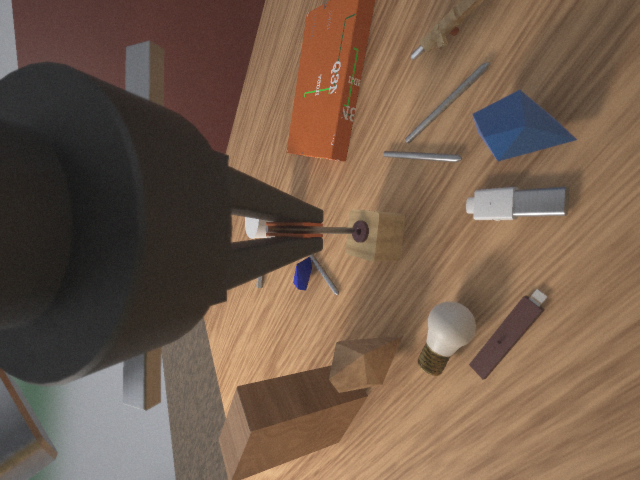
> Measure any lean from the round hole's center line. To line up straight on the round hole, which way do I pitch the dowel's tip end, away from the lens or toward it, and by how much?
Away from the lens, 6°
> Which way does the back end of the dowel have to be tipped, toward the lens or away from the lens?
Toward the lens
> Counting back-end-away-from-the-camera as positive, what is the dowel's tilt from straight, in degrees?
6 degrees
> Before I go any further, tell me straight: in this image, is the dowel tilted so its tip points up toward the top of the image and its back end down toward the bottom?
Yes
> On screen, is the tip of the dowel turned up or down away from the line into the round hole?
up
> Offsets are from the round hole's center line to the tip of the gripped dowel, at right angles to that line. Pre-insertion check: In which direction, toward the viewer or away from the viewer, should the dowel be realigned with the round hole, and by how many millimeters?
Toward the viewer, 3.7 mm
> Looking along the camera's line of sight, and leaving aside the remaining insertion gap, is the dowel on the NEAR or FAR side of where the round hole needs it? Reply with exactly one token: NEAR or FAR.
FAR
